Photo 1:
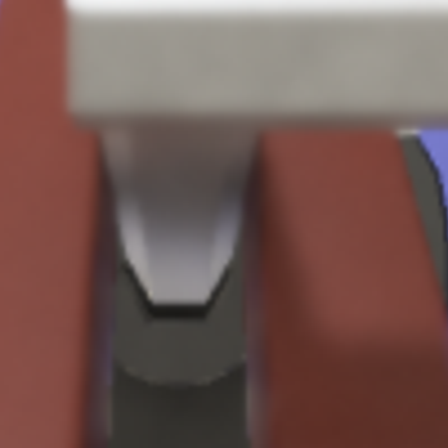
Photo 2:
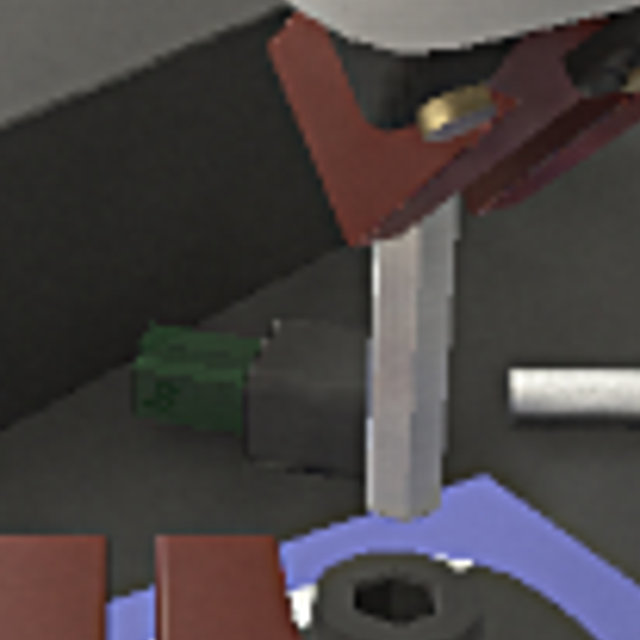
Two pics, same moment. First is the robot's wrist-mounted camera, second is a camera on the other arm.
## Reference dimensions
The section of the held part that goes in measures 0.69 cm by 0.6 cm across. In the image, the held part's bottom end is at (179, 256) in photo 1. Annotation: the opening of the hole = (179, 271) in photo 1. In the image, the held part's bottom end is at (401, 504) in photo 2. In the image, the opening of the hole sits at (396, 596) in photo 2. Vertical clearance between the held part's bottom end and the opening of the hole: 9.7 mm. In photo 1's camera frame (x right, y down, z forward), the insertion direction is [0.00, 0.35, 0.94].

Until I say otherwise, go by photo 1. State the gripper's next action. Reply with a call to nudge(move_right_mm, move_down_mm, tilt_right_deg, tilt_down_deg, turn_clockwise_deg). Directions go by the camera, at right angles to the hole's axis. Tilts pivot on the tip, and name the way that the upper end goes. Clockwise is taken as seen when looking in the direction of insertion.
nudge(0.0, -0.1, 0, 0, 0)
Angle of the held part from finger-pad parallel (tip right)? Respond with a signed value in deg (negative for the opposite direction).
0
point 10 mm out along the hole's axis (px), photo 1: (179, 255)
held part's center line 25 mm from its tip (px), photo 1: (179, 205)
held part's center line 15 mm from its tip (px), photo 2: (409, 351)
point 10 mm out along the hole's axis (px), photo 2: (401, 500)
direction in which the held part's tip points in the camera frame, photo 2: [0.02, 0.88, 0.47]
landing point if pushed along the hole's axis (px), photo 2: (397, 597)
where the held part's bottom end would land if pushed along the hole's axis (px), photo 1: (179, 272)
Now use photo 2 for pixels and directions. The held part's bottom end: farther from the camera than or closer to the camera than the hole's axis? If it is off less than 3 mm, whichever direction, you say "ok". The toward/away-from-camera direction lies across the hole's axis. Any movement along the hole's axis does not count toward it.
ok
